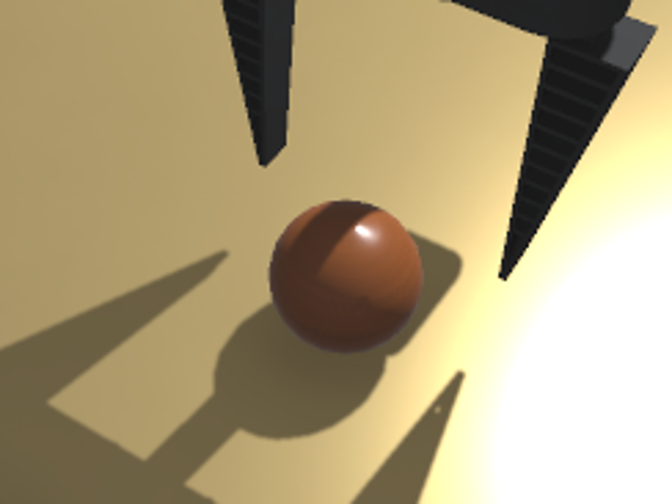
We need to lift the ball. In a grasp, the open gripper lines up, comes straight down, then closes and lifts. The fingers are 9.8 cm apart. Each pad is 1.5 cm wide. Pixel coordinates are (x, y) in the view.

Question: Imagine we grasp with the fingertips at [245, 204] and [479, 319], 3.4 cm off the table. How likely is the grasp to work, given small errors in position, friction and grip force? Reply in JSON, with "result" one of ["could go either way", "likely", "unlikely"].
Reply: {"result": "likely"}
